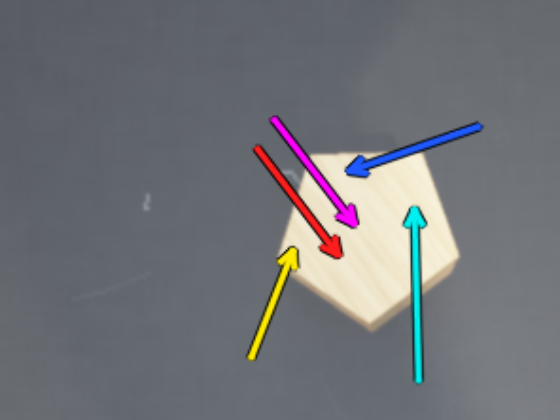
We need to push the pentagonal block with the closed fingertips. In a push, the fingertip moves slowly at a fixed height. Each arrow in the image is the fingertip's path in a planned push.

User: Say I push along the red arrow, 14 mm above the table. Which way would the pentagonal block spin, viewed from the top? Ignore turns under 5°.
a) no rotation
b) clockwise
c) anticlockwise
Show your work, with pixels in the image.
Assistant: The push goes from [257, 148] to [338, 254].
In the image, it goes mostly down.
The center of mass is at [369, 239].
The push's line passes left of the center of mass.
Pushing down, left of the center of mass, turns it counterclockwise.
Answer: c
